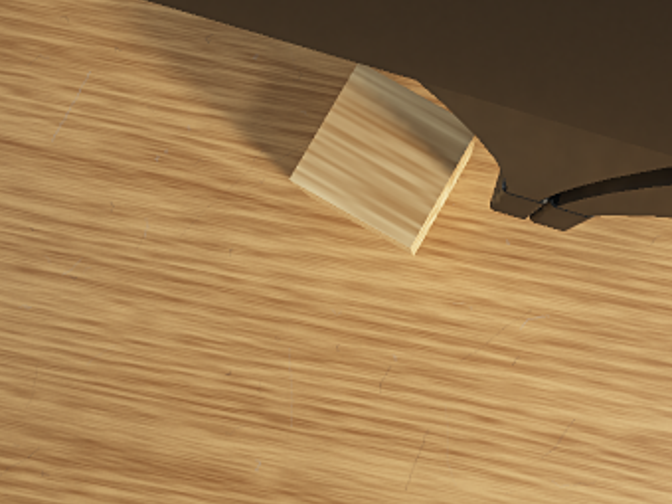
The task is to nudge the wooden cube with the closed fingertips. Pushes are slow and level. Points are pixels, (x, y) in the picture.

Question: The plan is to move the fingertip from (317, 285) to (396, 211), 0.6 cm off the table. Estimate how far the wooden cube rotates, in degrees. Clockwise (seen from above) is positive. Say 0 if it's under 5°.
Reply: -14
